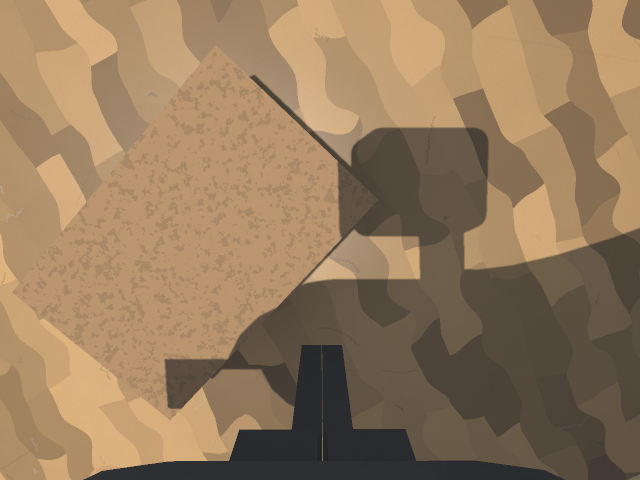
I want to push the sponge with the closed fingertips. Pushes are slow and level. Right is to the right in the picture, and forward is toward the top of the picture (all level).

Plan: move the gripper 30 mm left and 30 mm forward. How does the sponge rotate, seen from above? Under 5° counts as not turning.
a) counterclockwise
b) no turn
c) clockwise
b

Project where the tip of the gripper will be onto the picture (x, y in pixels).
(233, 273)

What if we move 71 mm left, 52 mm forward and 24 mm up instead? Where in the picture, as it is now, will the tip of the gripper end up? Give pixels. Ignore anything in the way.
(38, 209)

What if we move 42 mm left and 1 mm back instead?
(199, 361)
